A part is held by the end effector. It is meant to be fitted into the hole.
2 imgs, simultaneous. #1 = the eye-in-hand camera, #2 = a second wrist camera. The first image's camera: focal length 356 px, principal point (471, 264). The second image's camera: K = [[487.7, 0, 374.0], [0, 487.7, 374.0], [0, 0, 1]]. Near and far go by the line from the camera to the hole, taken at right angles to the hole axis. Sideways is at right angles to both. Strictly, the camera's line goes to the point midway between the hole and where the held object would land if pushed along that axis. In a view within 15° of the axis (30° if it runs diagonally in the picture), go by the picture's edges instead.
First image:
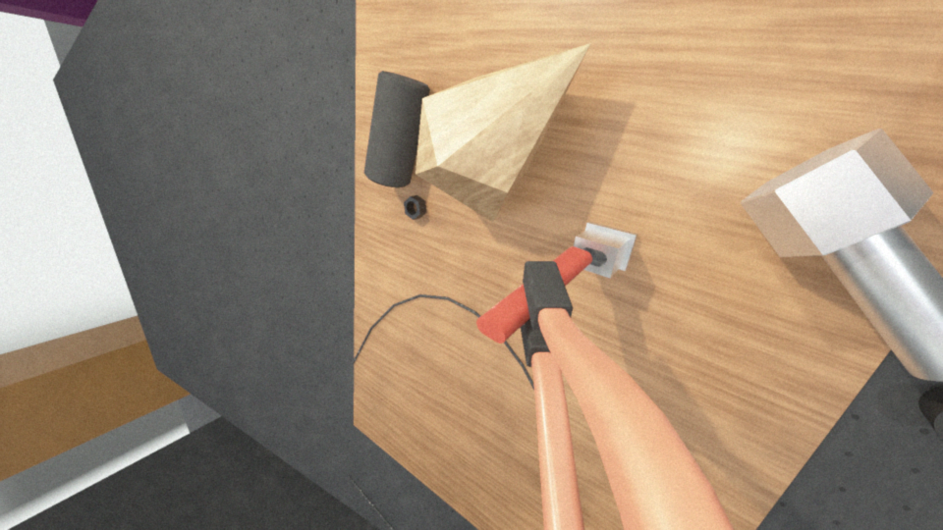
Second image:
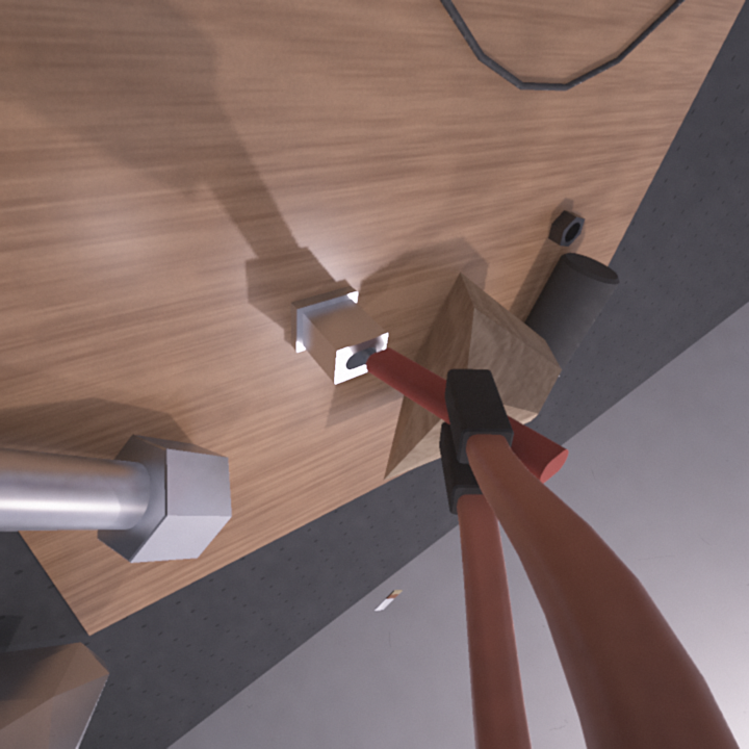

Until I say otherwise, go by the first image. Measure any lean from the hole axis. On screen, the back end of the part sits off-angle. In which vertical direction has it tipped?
Down
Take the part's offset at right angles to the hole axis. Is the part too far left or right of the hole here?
left
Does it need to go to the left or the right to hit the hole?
right
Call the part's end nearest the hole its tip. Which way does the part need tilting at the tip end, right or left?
Left
